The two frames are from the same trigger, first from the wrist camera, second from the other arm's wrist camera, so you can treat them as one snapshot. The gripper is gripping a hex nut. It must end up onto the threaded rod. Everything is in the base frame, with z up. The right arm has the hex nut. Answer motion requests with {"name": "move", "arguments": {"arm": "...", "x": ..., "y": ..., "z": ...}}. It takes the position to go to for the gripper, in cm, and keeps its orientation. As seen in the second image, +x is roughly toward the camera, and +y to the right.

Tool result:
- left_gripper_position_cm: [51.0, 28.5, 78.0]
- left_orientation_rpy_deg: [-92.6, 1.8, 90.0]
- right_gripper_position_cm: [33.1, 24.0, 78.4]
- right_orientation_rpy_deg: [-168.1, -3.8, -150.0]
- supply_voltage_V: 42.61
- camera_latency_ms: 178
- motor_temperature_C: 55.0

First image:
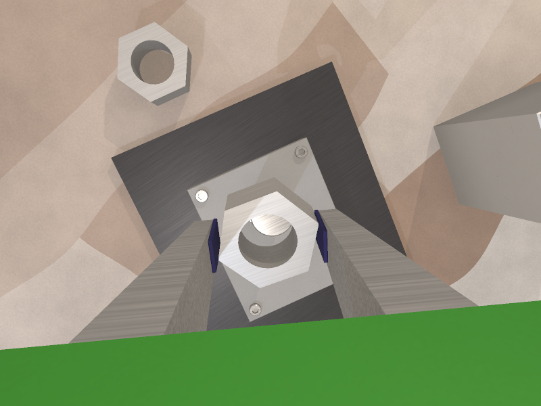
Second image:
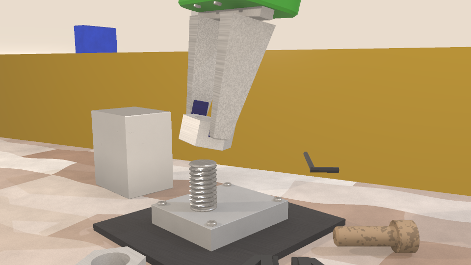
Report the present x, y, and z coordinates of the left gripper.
[51.0, 28.5, 78.0]
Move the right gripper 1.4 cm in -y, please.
{"name": "move", "arguments": {"arm": "right", "x": 33.1, "y": 22.6, "z": 78.4}}
